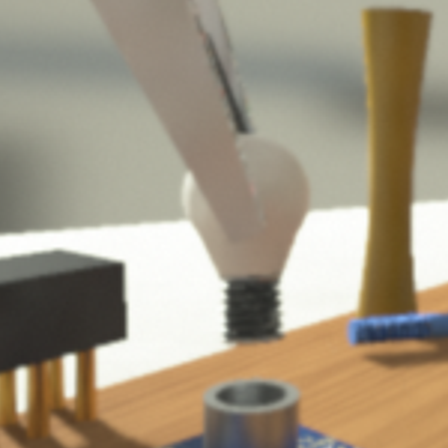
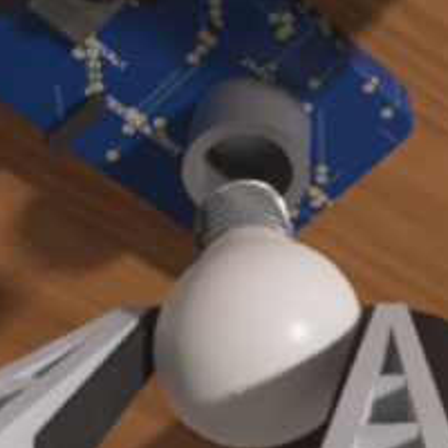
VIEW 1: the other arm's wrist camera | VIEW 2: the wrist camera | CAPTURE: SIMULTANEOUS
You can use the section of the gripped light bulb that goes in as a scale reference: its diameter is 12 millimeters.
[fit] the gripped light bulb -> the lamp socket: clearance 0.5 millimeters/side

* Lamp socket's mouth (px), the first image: (251, 394)
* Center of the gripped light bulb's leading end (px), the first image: (252, 340)
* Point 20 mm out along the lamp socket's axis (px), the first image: (253, 286)
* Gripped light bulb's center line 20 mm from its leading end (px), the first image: (249, 228)
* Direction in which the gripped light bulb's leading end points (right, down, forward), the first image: [0.04, 1.00, -0.01]
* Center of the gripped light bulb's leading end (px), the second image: (241, 216)
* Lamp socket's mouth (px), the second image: (246, 173)
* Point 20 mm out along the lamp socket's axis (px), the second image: (236, 263)
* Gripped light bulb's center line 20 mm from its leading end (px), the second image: (255, 308)
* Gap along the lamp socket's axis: 10.1 mm
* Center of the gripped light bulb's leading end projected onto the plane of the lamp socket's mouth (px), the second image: (246, 173)
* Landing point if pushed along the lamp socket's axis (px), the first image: (252, 394)
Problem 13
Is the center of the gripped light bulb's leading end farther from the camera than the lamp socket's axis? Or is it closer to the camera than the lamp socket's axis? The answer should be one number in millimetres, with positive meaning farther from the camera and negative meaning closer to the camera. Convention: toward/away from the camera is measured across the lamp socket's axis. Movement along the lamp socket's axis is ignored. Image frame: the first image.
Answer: -0.1
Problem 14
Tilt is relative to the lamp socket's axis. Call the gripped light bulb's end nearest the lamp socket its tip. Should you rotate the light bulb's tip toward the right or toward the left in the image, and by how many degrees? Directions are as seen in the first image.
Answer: Toward the left, 3°
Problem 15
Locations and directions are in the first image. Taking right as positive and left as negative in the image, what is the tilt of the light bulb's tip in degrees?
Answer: 3°
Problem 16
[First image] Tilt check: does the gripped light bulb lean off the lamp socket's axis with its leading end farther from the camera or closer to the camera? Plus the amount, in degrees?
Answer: 9 degrees closer
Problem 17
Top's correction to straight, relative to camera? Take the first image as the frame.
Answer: 9° toward the camera.
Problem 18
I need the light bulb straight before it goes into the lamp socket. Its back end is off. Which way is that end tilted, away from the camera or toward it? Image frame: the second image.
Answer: Toward the camera.
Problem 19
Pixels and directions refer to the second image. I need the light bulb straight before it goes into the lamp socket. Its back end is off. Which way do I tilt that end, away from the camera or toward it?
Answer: Away from the camera.
